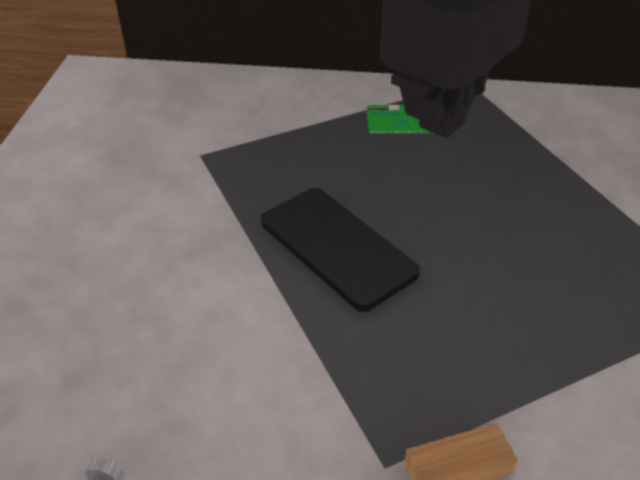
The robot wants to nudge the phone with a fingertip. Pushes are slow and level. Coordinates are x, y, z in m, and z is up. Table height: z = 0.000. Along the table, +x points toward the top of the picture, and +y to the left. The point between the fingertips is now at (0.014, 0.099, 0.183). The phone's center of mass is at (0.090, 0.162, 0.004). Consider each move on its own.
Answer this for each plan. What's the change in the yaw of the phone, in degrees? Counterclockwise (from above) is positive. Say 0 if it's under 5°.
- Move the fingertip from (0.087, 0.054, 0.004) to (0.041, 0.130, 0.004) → -31
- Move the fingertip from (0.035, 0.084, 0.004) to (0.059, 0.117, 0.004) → 0
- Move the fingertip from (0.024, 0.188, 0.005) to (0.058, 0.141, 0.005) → 28
